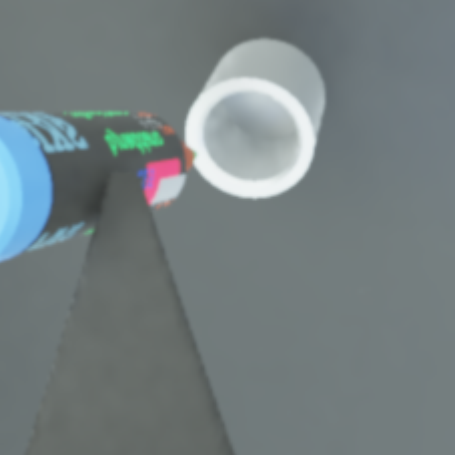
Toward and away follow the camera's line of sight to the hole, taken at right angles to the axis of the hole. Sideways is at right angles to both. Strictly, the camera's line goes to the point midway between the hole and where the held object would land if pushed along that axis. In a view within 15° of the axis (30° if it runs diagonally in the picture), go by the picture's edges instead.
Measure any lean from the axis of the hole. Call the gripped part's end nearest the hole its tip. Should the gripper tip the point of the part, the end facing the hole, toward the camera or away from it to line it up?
Toward the camera

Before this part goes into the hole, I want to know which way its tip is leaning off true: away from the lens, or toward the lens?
Away from the lens

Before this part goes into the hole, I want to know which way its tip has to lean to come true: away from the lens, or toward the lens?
Toward the lens

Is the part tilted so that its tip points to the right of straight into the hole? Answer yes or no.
yes

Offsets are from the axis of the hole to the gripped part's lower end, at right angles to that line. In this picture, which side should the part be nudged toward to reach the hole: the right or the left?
It should be nudged toward the right.
